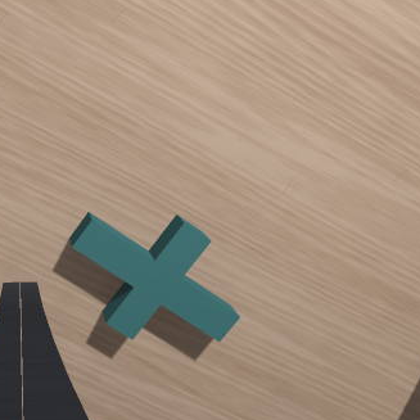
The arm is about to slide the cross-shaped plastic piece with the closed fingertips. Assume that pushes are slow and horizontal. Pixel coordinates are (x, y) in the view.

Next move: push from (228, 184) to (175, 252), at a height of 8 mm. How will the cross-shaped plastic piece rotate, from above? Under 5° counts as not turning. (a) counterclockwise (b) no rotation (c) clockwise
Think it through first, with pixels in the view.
In the view, it goes mostly down.
The center of mass is at (154, 277).
The push's line passes through the center of mass.
Pushing down, through the center of mass, slides it with almost no turn.
Answer: b
